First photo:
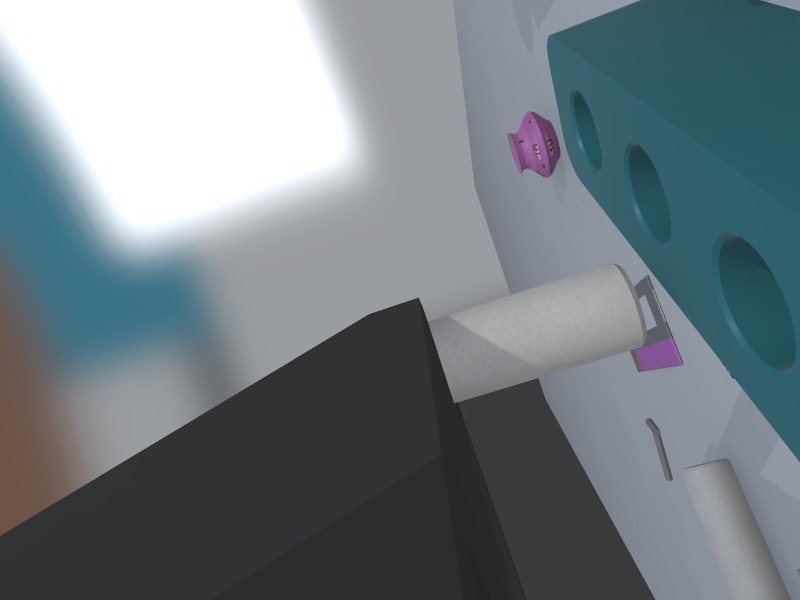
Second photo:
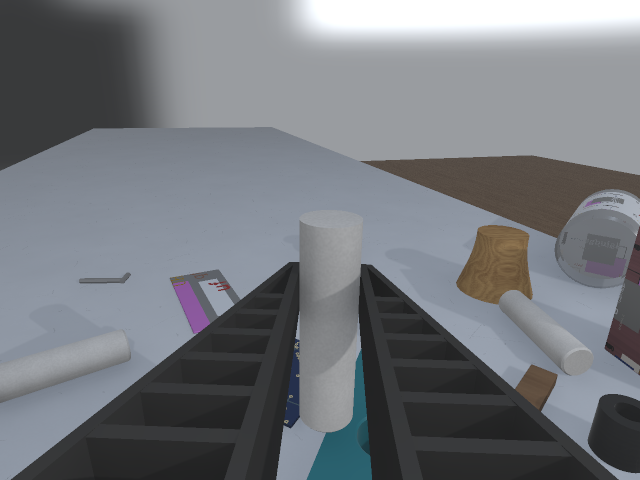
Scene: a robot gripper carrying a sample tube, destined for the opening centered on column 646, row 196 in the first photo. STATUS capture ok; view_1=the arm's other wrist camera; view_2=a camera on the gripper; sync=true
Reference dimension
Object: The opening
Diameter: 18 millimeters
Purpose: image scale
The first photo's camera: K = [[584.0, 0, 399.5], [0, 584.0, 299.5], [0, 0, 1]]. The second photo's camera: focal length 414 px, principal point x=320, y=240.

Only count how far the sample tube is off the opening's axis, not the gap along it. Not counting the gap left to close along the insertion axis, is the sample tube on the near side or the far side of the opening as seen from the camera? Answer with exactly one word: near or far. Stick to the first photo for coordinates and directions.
far

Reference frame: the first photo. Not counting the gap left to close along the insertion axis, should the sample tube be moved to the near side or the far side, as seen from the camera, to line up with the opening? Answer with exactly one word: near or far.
near

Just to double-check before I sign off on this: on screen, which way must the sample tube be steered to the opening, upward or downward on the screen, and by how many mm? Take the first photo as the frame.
Upward, 17 mm

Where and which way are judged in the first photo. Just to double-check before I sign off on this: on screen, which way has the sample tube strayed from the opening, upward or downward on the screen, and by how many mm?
Downward, 17 mm
